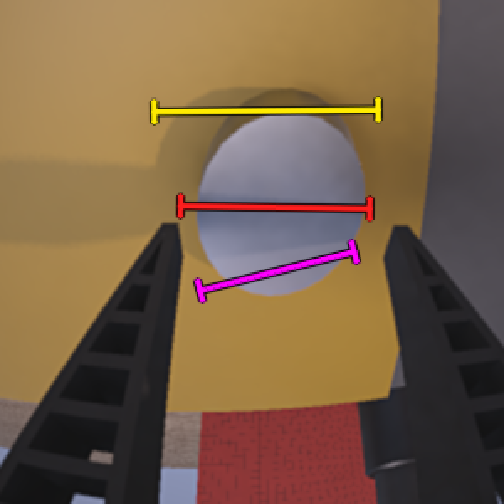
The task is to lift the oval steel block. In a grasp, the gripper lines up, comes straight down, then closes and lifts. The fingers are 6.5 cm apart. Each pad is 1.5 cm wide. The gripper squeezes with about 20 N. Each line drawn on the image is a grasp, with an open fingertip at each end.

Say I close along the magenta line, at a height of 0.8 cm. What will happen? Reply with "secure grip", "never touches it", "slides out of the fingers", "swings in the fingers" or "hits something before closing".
slides out of the fingers
